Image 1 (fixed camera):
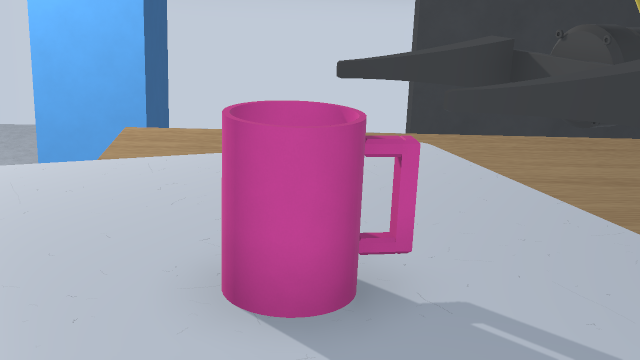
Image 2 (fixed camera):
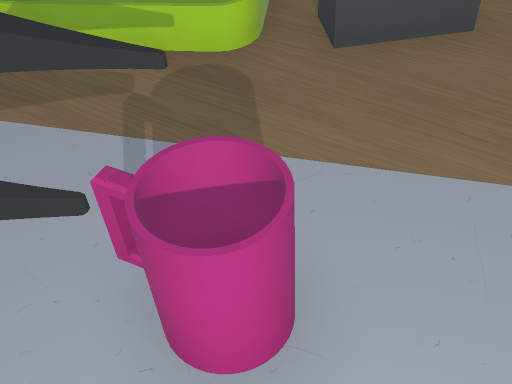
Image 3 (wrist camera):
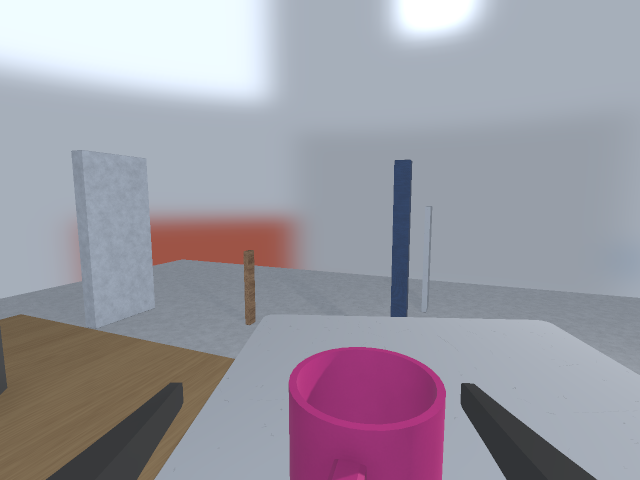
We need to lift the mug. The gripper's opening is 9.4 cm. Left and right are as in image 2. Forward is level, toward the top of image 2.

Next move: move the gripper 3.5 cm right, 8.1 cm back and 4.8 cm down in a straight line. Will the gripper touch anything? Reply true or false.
true
